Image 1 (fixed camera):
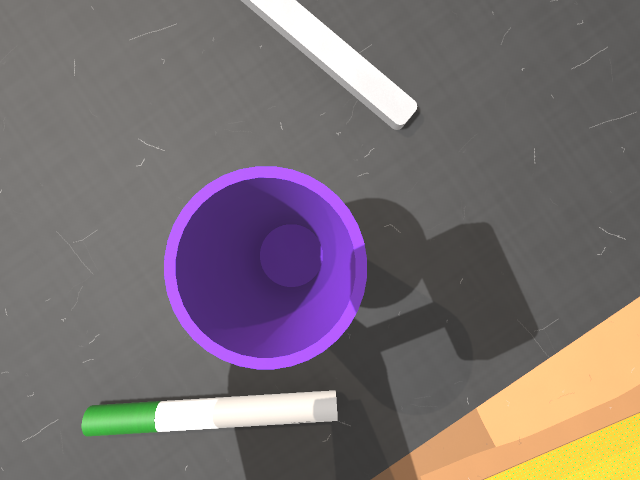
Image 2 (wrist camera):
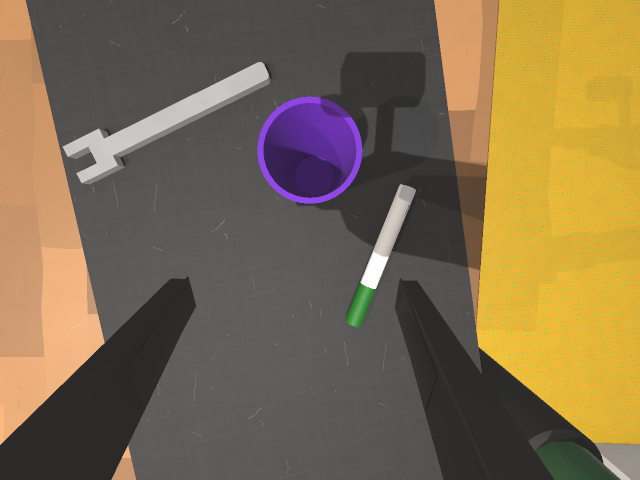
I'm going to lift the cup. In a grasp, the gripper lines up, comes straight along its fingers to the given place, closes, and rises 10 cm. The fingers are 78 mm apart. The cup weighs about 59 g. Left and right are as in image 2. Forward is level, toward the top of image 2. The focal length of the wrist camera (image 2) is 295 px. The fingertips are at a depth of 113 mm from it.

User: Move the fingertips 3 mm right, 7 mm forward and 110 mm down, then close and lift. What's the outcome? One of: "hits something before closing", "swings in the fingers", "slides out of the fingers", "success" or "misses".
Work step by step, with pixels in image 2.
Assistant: Open fingertips: [260, 245] and [364, 246]
Their height above the table: 68 mm
Way in: clear.
Between the pads: nothing. They close 28 mm to the side of it.
Answer: misses
